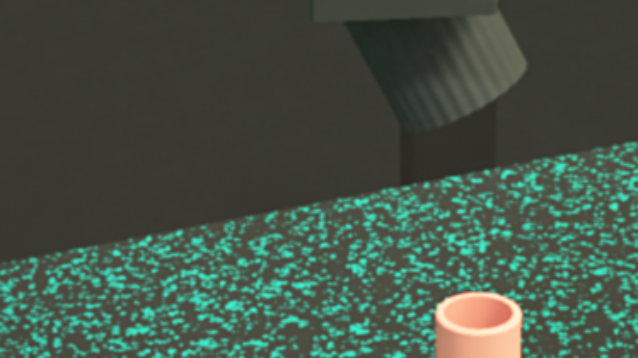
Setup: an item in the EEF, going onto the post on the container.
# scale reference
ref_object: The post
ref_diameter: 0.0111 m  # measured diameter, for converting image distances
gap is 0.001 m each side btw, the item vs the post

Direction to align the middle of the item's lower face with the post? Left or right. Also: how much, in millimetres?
Right, 2.3 mm

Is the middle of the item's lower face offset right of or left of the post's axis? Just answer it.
Left
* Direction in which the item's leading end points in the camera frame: [0.53, 0.81, 0.25]
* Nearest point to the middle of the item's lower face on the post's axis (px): (480, 172)

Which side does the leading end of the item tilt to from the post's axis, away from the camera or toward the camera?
Toward
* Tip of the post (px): (478, 312)
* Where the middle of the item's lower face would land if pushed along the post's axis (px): (462, 228)

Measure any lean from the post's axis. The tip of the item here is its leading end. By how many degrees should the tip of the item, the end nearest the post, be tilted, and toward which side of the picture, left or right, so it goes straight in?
27° to the left

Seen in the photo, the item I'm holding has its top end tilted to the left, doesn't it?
Yes
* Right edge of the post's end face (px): (521, 312)
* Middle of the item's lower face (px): (463, 95)
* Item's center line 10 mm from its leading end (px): (430, 35)

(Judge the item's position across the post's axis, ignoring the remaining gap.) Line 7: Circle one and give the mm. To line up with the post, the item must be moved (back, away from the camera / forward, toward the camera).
Forward, toward the camera, 24.6 mm
